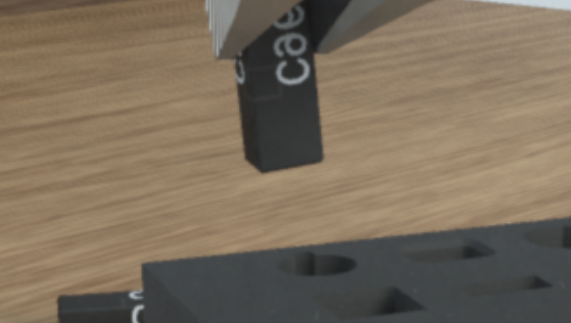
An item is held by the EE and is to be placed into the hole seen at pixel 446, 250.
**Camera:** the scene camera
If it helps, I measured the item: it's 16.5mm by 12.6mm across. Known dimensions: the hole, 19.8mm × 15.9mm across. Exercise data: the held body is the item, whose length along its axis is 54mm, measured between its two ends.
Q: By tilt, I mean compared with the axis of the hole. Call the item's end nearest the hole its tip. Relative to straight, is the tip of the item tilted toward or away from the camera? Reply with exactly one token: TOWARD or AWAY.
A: AWAY

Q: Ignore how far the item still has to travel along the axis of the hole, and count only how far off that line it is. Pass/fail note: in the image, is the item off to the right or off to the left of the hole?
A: Off to the left

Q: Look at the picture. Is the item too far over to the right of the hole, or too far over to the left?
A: left

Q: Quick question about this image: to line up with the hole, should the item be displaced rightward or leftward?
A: It should be displaced rightward.

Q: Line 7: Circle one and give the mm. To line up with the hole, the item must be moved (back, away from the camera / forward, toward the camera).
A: Back, away from the camera, 15 mm

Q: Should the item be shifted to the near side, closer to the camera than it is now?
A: No

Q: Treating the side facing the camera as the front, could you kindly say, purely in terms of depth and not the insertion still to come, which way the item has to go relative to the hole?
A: Toward the back

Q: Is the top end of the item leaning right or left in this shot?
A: Left.

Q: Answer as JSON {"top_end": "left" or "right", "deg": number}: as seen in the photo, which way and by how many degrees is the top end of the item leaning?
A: {"top_end": "left", "deg": 4}

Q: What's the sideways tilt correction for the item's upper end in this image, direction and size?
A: Right, 4°
